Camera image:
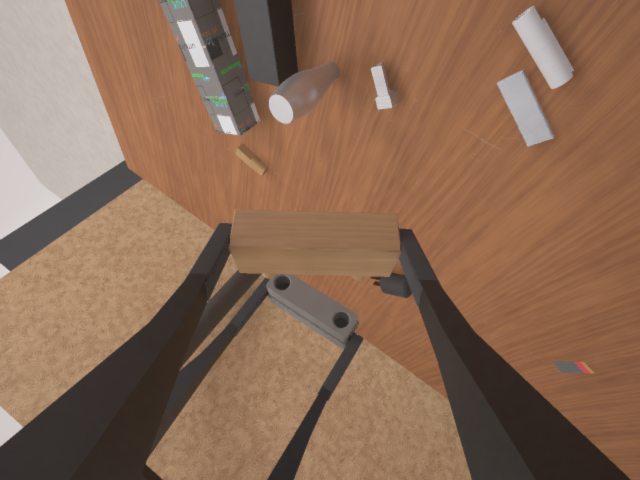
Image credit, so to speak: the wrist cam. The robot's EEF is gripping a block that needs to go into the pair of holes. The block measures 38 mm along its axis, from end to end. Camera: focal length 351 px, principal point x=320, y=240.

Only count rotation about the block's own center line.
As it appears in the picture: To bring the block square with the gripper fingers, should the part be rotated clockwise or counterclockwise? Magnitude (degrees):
0 deg
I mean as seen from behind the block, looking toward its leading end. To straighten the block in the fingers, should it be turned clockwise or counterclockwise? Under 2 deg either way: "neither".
neither
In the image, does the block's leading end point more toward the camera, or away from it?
Away
